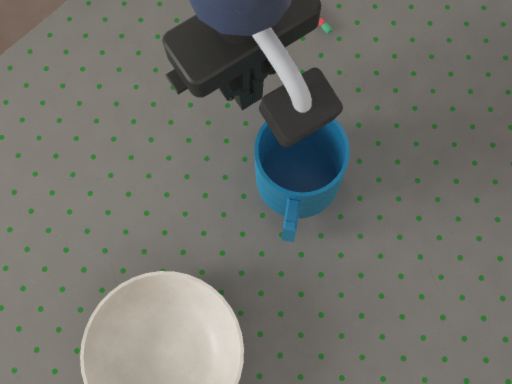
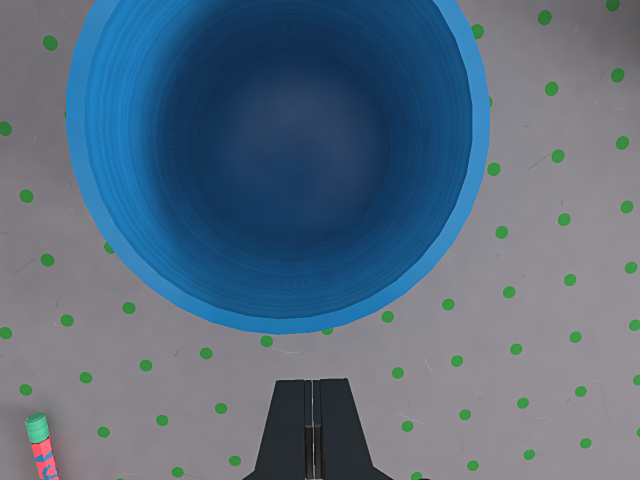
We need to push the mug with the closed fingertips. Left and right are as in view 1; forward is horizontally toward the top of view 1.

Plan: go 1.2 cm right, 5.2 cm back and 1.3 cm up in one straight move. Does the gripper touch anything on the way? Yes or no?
Yes
